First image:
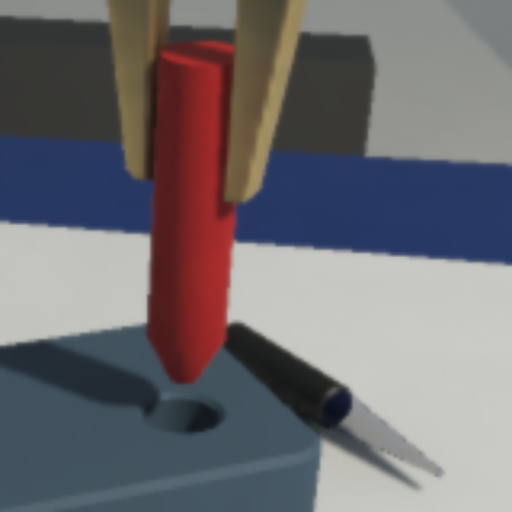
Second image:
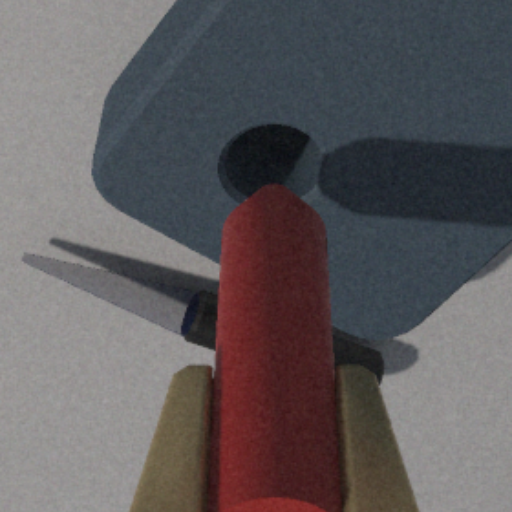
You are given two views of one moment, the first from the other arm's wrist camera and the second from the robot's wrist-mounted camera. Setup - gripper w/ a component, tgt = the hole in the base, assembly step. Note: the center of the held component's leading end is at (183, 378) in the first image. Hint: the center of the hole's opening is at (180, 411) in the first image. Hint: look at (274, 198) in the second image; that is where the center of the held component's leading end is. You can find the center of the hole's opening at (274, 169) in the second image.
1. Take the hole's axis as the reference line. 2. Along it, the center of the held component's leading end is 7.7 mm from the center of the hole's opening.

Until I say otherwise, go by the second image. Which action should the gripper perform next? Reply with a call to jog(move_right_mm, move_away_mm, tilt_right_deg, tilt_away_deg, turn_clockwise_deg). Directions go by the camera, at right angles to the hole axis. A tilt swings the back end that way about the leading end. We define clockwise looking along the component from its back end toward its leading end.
jog(0.0, -0.1, 0, 0, 0)
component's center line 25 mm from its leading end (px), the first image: (190, 263)
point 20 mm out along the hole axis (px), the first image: (186, 323)
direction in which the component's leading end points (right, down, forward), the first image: [-0.04, 0.82, 0.57]
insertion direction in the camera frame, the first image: [-0.04, 0.82, 0.57]
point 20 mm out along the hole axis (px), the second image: (274, 247)
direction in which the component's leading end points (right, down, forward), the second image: [0.00, -0.61, 0.79]
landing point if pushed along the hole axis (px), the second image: (274, 169)
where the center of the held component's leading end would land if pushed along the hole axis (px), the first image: (181, 411)
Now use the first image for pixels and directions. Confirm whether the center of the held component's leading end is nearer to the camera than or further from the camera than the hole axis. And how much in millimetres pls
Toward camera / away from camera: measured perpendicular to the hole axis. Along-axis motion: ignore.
0.0 mm
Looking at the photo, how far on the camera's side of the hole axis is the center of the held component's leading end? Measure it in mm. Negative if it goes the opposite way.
0.0
